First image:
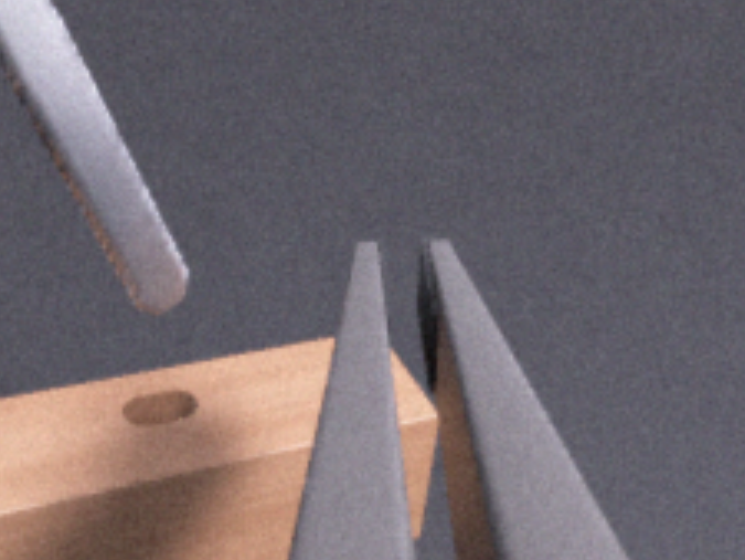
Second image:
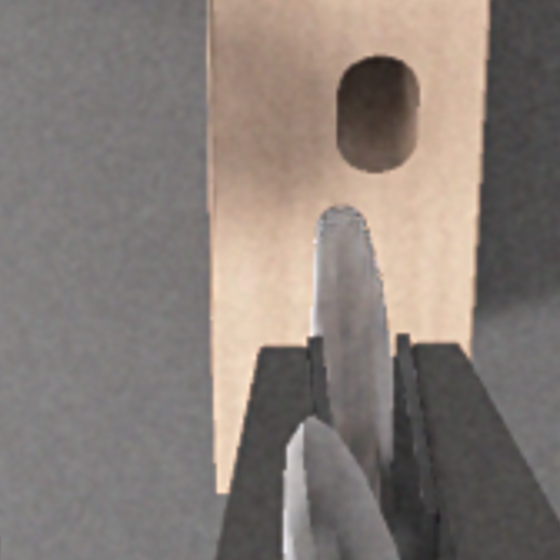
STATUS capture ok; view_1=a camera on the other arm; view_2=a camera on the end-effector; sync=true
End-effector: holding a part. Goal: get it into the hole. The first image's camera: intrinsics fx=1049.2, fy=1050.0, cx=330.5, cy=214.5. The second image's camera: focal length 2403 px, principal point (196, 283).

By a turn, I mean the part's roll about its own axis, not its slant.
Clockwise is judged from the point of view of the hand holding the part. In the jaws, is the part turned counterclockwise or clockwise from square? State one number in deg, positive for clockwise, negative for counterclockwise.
-14

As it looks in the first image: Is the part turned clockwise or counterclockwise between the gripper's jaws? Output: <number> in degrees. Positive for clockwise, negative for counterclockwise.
-14

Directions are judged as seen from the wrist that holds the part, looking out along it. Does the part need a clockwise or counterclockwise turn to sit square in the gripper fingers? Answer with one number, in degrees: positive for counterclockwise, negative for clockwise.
-14

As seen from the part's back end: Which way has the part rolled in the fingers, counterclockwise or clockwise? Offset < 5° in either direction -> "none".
counterclockwise
